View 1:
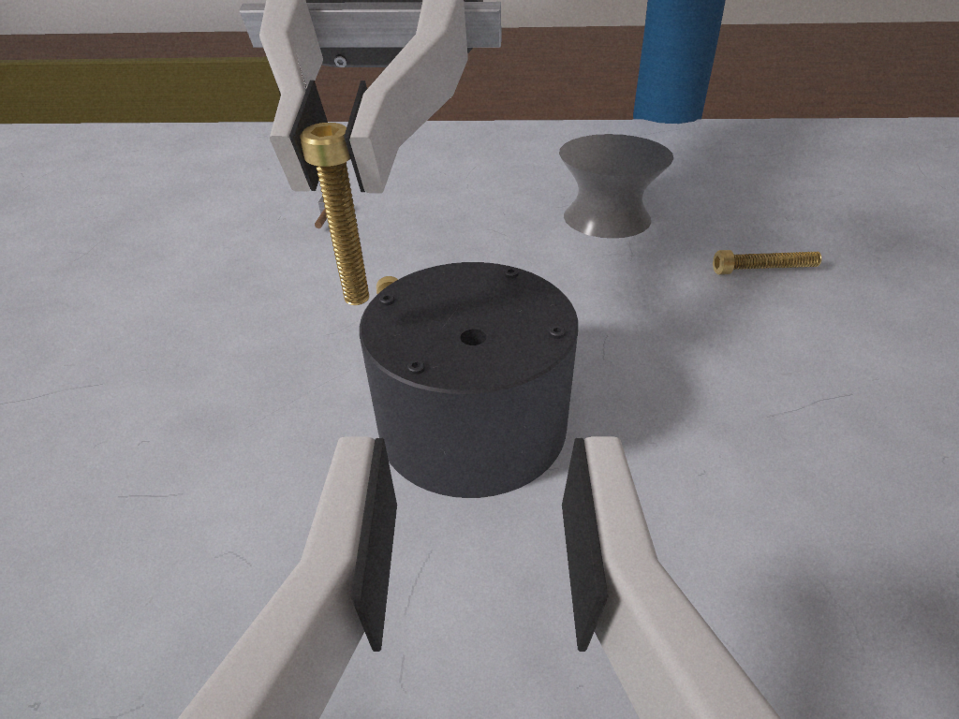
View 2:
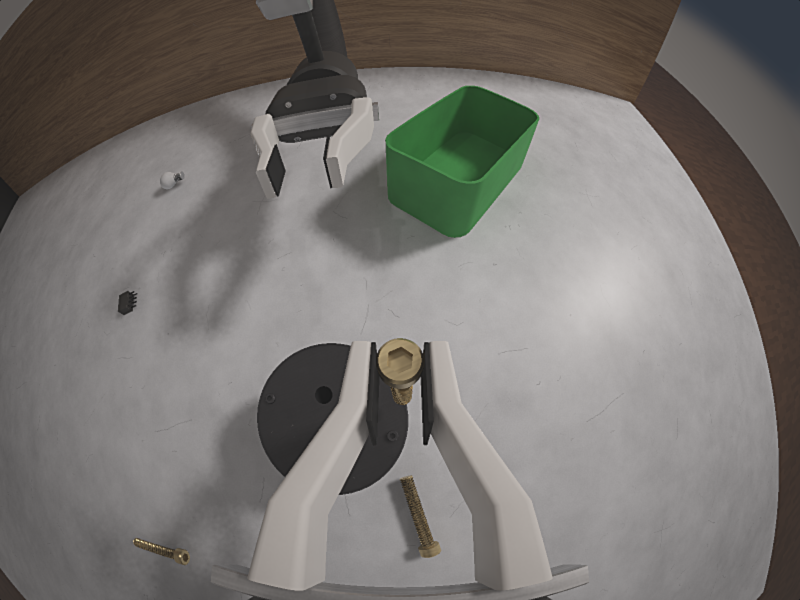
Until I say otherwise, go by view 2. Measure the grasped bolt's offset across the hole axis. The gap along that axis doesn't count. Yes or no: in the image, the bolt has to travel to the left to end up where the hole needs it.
Yes
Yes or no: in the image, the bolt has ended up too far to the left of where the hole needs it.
No
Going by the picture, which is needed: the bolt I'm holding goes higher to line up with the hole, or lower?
higher
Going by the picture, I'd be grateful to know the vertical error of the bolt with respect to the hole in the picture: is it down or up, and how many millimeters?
Down, 1.3 mm
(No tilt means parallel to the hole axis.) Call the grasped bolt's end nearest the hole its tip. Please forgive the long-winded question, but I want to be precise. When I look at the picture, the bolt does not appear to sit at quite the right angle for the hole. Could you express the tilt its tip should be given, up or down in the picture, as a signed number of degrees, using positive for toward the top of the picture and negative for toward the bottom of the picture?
+4°
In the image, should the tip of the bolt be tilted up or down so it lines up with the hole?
up
